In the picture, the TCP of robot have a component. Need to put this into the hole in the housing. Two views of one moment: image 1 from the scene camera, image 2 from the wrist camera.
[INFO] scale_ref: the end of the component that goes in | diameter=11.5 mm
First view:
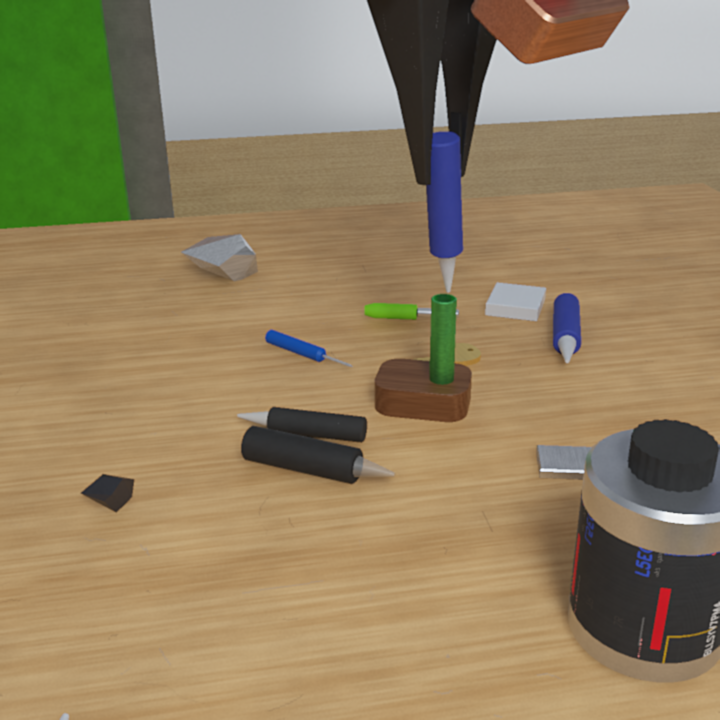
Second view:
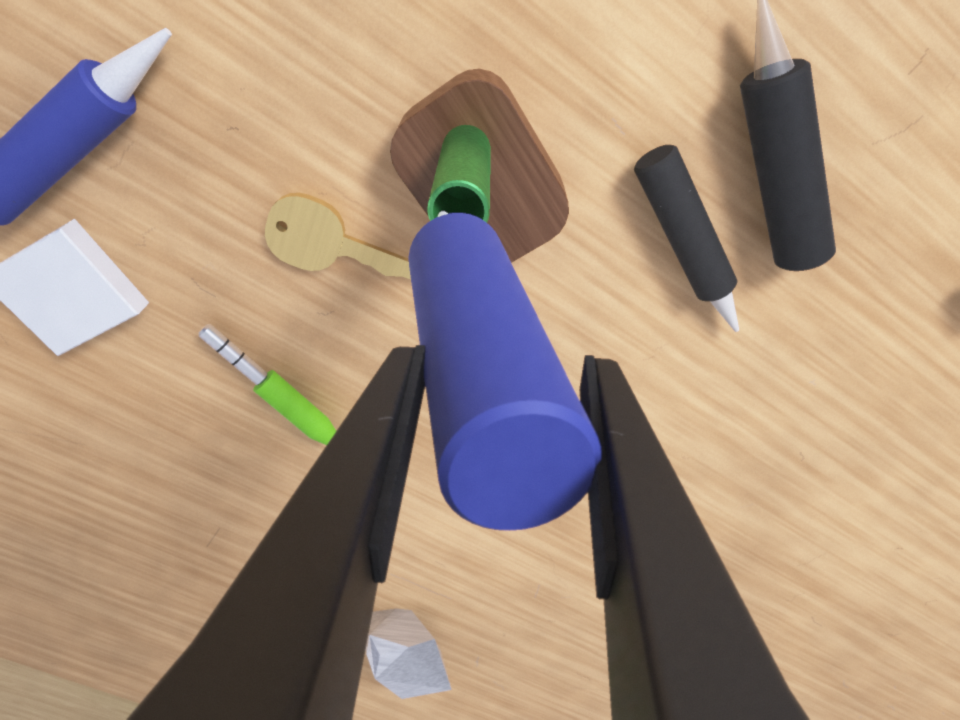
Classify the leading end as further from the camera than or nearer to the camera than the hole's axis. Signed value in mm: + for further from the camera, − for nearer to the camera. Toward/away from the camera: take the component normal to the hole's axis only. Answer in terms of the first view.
3
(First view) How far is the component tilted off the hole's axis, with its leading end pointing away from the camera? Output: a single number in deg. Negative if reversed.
9
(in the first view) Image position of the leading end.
[448, 291]
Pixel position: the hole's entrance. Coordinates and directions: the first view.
[444, 298]
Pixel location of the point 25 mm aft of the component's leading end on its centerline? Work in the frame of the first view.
[446, 251]
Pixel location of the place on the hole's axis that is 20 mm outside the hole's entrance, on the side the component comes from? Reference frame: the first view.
[445, 264]
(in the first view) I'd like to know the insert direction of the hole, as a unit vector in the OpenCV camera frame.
[0.01, 0.89, 0.45]
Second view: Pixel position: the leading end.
[443, 216]
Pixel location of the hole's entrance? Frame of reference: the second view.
[458, 211]
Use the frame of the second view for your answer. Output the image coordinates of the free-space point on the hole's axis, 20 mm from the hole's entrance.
[454, 246]
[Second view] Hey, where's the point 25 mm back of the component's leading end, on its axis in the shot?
[455, 256]
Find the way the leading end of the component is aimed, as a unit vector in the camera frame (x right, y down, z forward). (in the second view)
[-0.14, -0.50, 0.85]
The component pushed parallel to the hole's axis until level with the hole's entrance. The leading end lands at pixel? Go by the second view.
[443, 211]
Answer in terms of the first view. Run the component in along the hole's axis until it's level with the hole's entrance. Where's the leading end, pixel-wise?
[448, 296]
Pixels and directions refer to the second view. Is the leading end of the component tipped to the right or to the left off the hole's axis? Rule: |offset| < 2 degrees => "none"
left
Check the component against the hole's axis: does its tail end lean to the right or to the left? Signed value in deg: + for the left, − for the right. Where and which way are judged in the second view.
-9
